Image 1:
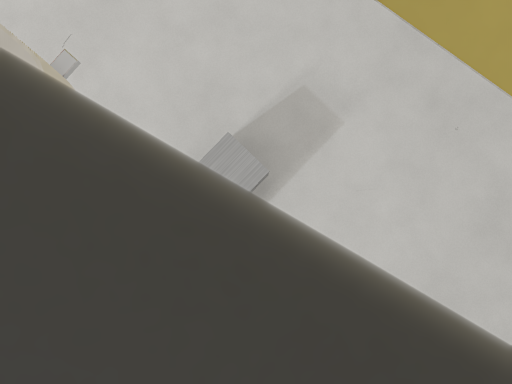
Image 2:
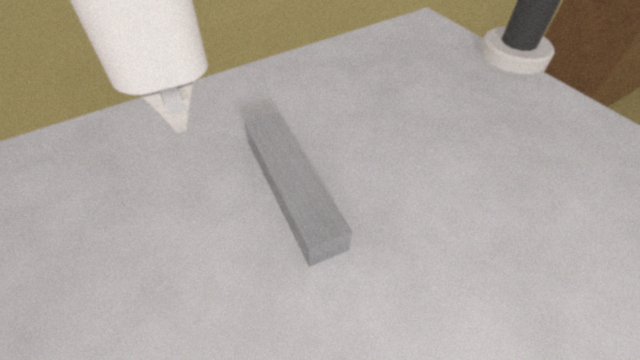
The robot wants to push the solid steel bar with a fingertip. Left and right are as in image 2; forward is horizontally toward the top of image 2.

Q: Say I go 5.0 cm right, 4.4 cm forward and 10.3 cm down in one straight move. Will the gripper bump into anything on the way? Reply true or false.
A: true
